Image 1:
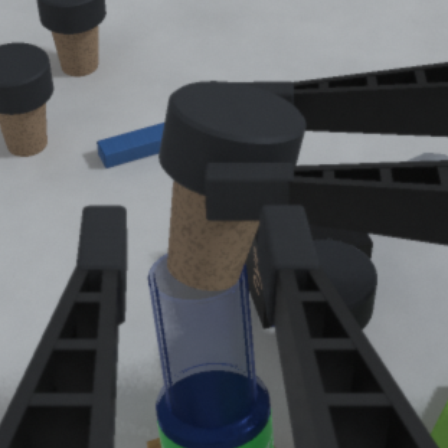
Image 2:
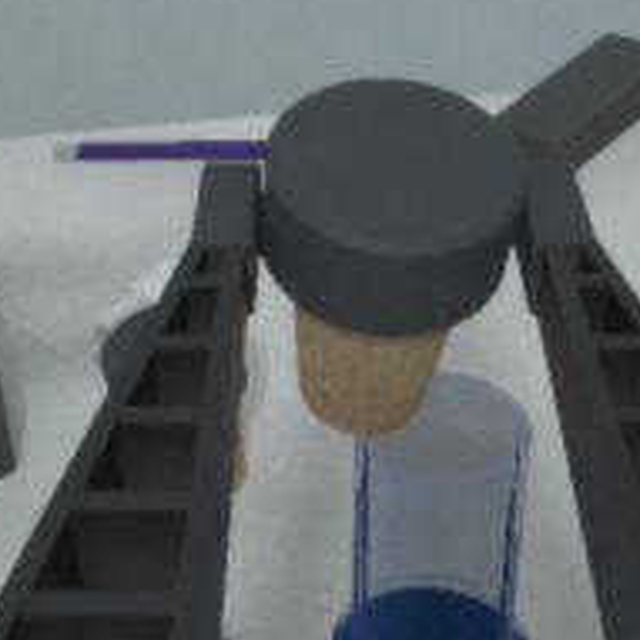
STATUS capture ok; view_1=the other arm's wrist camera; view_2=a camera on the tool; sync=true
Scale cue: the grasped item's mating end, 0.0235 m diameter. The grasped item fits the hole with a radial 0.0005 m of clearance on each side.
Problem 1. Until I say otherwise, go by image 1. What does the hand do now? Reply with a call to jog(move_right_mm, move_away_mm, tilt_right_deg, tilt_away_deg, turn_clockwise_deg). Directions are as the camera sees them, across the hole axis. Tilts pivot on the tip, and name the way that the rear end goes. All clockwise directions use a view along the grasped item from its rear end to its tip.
jog(-1.7, 12.9, -16, -2, 0)
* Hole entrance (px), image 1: x=197, y=272
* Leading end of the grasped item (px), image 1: x=203, y=269
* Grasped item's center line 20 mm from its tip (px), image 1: x=217, y=202
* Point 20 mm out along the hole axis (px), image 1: x=189, y=211
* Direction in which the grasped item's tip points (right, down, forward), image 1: [-0.15, 0.85, 0.50]
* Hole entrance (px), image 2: x=441, y=422
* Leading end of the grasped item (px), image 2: x=361, y=383
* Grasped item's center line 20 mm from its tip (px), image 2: x=375, y=293
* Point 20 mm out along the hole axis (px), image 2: x=447, y=315
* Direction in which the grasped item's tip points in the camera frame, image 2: [-0.07, 0.73, 0.68]
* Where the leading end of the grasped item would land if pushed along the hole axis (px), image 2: x=361, y=437
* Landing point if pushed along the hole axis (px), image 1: x=206, y=300
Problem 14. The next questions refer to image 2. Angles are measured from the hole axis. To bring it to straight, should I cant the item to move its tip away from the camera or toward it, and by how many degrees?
Tip toward the camera, 15°
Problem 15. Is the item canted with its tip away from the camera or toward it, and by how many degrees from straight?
Tip away from the camera, 15°
